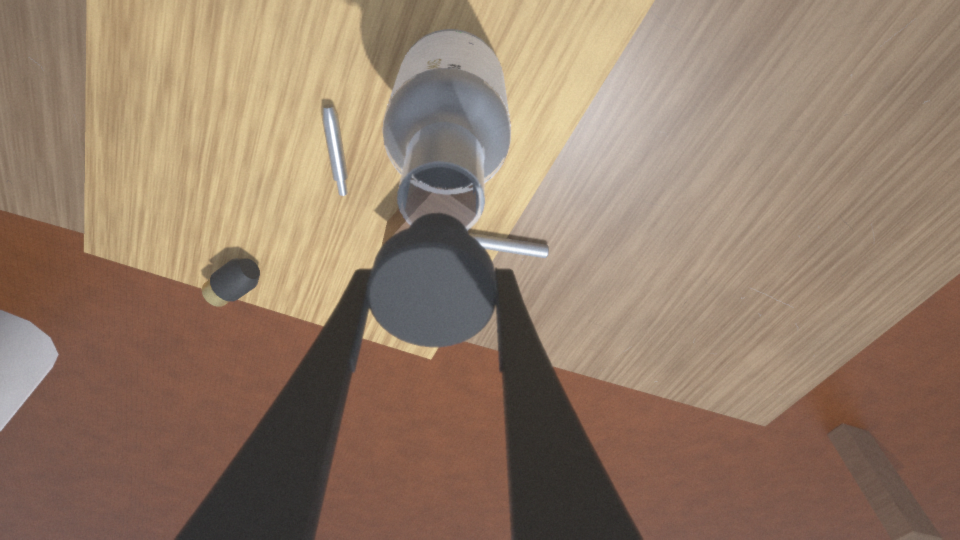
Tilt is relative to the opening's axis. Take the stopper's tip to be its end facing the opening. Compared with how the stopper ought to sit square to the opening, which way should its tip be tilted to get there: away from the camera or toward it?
Toward it

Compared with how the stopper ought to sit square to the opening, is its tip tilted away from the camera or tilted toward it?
Away from the camera

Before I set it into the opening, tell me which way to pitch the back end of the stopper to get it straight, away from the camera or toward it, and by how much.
Away from the camera by 5°

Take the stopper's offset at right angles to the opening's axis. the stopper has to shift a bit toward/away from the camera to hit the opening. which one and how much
toward, 6.1 mm
